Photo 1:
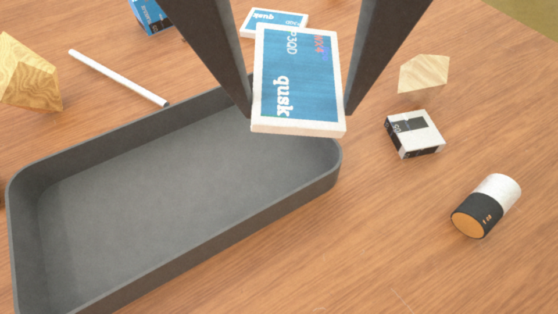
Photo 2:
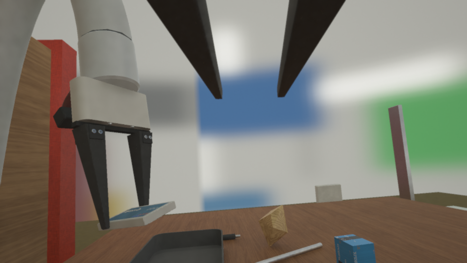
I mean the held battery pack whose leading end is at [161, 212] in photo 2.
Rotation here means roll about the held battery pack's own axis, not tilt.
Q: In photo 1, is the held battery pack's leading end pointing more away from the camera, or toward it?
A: Away
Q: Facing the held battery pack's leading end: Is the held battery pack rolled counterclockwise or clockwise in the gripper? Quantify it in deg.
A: 12 deg counterclockwise
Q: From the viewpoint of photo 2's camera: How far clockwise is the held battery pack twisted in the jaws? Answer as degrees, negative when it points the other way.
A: -12
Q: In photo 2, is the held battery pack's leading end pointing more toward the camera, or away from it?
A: Toward
